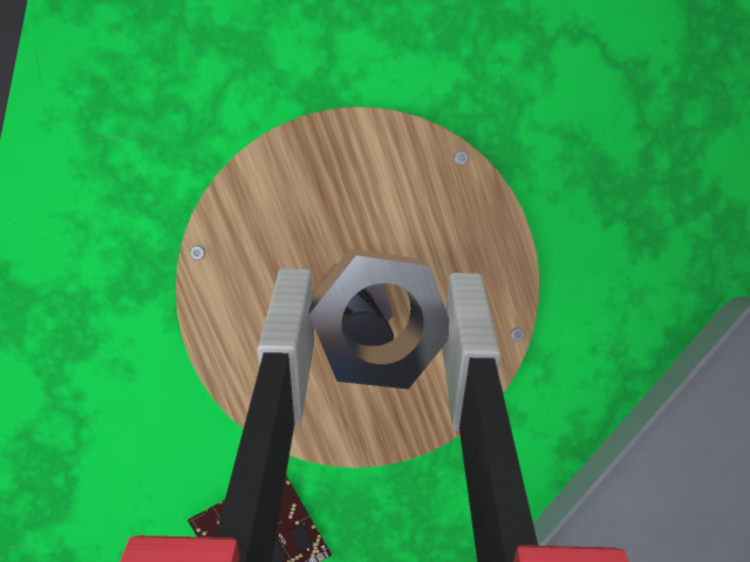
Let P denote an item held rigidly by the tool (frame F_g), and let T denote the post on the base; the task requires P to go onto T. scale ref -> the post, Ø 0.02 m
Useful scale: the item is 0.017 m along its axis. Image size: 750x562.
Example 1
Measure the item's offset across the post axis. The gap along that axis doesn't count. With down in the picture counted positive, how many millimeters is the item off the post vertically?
-14.0 mm

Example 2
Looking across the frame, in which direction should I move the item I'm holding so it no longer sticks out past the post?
To the left.

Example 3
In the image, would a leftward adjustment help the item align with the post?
Yes

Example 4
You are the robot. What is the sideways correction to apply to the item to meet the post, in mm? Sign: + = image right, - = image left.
-0.9 mm
